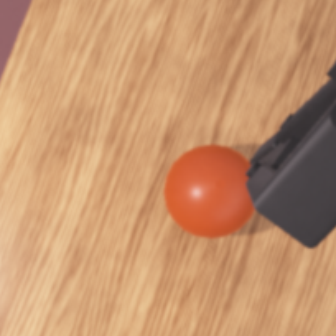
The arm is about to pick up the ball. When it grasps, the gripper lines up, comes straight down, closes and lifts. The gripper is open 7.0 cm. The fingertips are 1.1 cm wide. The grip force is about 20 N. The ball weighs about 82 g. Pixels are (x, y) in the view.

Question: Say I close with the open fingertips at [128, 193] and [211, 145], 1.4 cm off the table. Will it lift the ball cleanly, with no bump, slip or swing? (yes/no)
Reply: no
